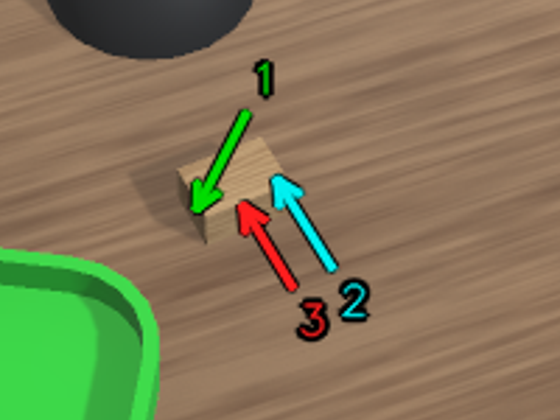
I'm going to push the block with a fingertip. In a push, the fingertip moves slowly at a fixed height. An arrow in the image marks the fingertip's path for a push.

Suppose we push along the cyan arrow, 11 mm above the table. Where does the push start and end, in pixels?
From (332, 267) to (277, 180)

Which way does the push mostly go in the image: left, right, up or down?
up

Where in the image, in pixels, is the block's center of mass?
(234, 190)

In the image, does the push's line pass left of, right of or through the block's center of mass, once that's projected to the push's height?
Right of it

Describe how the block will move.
It slides, and turns counterclockwise by about 45° (seen from above).
